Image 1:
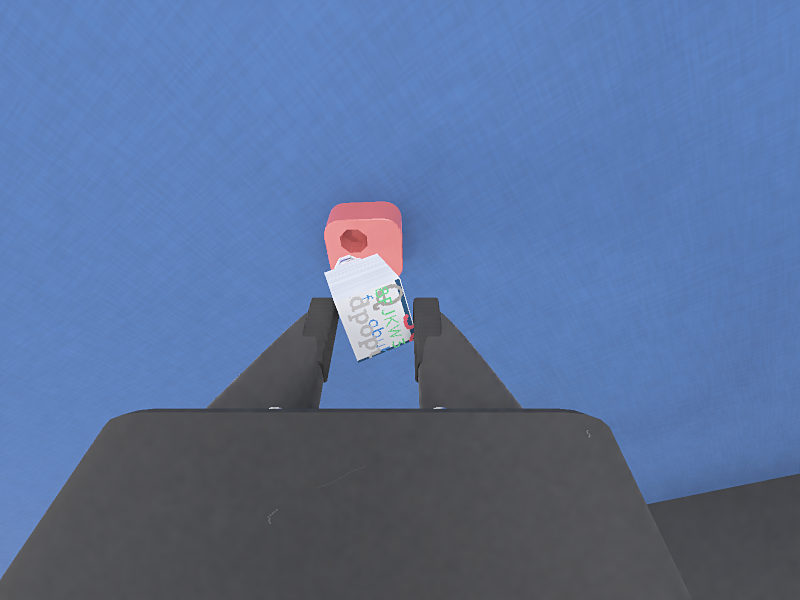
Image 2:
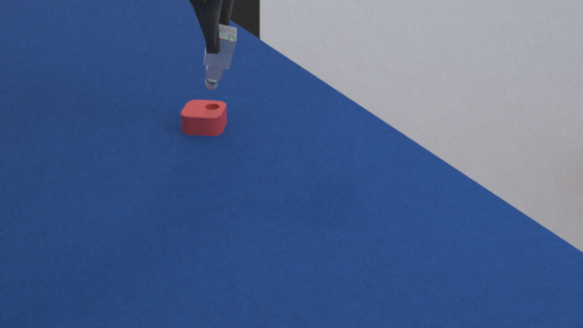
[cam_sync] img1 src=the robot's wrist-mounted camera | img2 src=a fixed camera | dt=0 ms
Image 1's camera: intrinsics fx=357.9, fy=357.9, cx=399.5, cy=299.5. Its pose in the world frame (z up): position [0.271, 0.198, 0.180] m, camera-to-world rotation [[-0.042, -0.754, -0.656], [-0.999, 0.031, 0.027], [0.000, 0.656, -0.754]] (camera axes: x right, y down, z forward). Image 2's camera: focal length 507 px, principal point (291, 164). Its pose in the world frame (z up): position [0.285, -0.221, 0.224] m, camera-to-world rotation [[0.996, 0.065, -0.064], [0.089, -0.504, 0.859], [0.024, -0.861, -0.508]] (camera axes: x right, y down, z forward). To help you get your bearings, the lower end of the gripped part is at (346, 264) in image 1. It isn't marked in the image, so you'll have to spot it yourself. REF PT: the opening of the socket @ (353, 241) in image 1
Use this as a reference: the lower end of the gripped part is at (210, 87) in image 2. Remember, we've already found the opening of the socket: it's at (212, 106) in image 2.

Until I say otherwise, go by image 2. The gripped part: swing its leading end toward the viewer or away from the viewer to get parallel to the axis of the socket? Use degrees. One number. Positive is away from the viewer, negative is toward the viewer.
-22

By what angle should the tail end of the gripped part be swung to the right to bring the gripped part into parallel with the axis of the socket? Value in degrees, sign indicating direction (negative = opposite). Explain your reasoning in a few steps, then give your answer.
Leading end at (210, 87)
50 mm back along its center line: (220, 46)
If it were straight, that would be at (207, 36)
The difference has a component of 12.0 px to the right
At about 1.12 px/mm, that's 12.0 / 1.12 = 10.7 mm
Its tail end leans asin(10.7 / 50) = 12° that way, so its leading end points to the left
=> -12

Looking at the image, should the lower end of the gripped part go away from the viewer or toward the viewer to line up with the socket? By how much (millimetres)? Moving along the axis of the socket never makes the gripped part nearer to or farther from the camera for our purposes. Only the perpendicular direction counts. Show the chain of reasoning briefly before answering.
Image 2: leading end at (210, 87), socket at (212, 106)
Image 1: leading end at (346, 264), socket at (353, 241)
Let g be the gap along the axis, d the offset away from image 2's camera, and s the offset to the right in image 2
s ≈ -0.8 mm
In image 2 it looks 18.3 mm out along the axis: 0.91 g + 0.41 d = 18.3
In image 1 it looks -1.5 mm across the axis (right is positive): -0.86 d - 0.5 s = -1.5
Solving: g = 19.1 mm, d = 2.2 mm
=> Toward, 2.2 mm
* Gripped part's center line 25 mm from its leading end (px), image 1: (355, 281)
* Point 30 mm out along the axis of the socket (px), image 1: (347, 276)
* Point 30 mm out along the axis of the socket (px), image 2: (210, 77)
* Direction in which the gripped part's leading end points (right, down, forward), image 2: [-0.29, 0.61, 0.74]
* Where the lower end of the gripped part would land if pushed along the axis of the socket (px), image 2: (211, 105)
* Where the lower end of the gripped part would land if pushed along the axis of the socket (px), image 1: (350, 243)

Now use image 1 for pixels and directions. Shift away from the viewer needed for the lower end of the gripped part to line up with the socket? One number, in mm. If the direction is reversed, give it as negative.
-1.8

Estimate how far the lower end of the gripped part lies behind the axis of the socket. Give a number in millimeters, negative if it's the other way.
1.8
